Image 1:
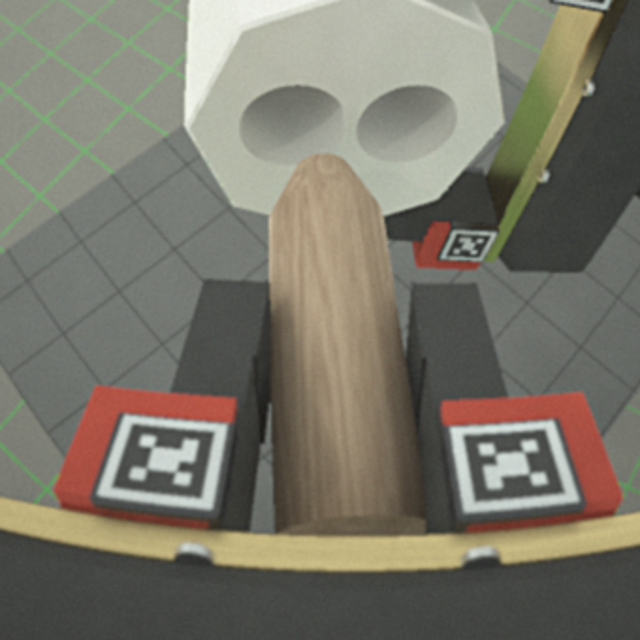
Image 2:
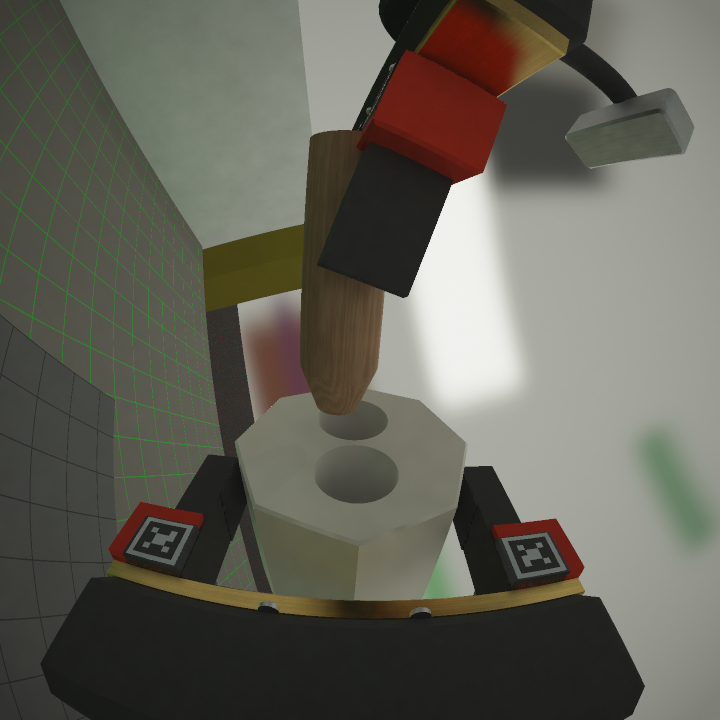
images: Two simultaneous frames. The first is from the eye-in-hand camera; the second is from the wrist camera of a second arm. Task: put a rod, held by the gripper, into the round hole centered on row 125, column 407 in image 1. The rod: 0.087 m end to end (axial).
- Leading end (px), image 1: [322, 174]
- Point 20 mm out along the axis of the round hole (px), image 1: [426, 182]
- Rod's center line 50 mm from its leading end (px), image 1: [336, 353]
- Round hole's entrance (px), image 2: [356, 471]
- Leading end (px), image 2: [336, 405]
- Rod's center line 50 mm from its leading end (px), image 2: [344, 259]
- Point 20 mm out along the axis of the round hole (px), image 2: [359, 420]
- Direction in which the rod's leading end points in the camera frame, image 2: [-0.07, 0.93, 0.35]
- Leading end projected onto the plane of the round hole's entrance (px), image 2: [336, 428]
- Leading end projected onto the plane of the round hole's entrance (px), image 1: [317, 145]
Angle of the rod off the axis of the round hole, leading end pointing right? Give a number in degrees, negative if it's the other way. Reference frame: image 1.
4
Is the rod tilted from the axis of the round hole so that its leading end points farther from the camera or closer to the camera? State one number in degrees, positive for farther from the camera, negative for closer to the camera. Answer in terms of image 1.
3
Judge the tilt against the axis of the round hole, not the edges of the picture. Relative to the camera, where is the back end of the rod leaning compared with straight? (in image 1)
Toward the camera
